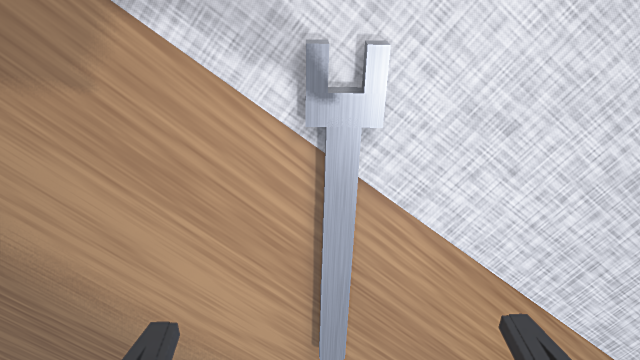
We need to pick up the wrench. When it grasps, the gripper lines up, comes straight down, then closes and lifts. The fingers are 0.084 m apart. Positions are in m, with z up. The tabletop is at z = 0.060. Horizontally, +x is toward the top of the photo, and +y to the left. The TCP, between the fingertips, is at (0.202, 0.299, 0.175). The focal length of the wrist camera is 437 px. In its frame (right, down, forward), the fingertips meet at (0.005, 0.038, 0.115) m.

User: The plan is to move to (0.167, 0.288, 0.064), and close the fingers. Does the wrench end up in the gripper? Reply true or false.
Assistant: true
